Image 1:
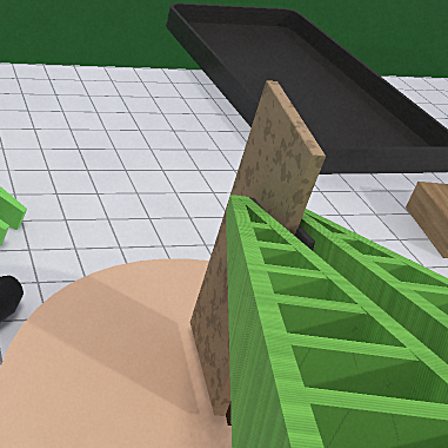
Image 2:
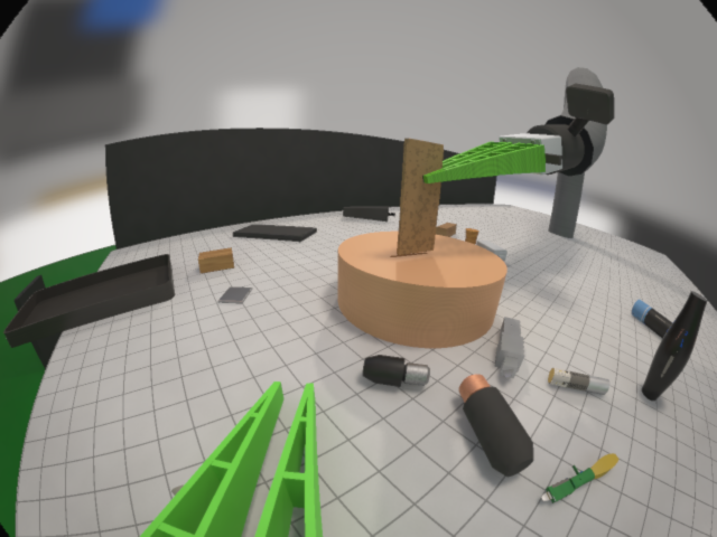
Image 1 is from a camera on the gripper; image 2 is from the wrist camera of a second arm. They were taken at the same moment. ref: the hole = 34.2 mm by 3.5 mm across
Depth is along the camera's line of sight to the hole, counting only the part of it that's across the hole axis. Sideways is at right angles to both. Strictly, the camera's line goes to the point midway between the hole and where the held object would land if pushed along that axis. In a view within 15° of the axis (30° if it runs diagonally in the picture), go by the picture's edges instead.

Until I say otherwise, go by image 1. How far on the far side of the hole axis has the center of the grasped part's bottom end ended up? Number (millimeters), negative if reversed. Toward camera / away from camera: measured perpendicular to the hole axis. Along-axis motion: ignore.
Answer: -3.3
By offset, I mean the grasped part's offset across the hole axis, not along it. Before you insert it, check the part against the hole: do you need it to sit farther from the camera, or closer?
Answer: Farther
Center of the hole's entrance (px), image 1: [223, 375]
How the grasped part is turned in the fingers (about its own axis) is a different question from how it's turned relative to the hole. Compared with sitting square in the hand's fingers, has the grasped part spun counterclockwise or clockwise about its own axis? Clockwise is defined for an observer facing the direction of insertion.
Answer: Counterclockwise
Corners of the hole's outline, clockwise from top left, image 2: [389, 256], [425, 252], [428, 253], [391, 257]
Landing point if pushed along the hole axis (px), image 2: [415, 257]
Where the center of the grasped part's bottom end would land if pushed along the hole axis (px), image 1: [202, 375]
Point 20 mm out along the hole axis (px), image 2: [412, 229]
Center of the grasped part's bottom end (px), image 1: [206, 366]
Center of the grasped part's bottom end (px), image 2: [415, 252]
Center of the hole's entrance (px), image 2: [409, 254]
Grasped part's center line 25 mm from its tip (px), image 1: [228, 300]
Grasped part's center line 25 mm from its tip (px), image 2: [419, 219]
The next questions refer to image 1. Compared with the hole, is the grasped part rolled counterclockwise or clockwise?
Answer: Counterclockwise
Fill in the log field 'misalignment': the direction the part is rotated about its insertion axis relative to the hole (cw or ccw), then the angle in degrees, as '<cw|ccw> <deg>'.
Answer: ccw 4
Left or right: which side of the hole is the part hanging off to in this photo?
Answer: left
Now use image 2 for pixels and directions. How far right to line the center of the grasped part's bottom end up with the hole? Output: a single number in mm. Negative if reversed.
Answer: -4.5
